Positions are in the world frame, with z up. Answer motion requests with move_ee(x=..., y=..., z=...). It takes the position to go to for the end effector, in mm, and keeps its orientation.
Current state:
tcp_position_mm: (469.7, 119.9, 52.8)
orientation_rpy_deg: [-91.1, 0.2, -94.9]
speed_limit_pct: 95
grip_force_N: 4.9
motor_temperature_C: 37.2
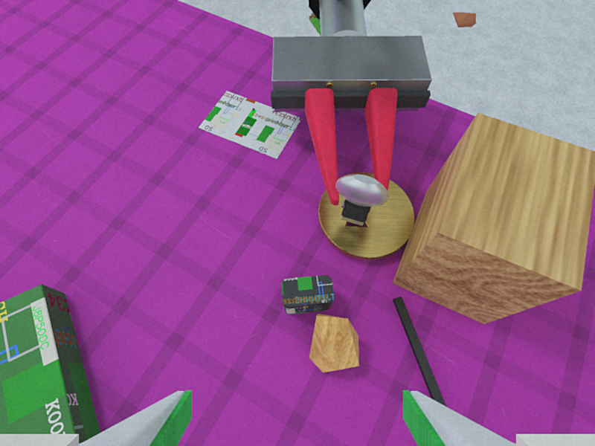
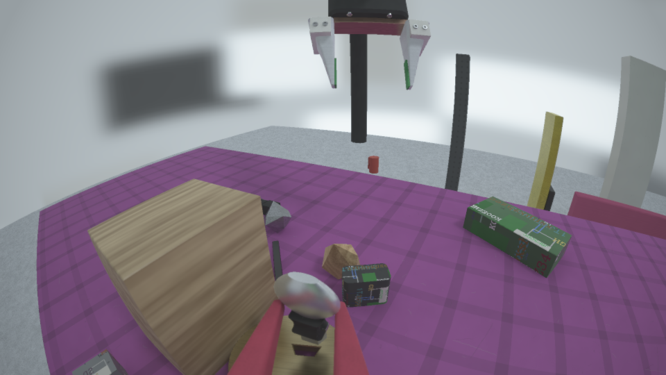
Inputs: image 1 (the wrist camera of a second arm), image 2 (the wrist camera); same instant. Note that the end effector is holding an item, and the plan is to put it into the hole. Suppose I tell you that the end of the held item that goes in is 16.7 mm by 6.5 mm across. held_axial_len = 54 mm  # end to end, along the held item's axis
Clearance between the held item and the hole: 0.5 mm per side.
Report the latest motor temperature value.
37.2 C
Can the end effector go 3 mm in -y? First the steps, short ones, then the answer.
Now at (469.7, 119.9, 52.8)
Move by (0.0, -3.0, 0.0)
x: 469.7 + 0.0 = 469.7
y: 119.9 - 3.0 = 116.9
z: 52.8 + 0.0 = 52.8
Final answer: move_ee(x=469.7, y=116.9, z=52.8)
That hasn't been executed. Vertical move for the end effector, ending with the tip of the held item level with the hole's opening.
move_ee(x=469.7, y=119.9, z=42.4)
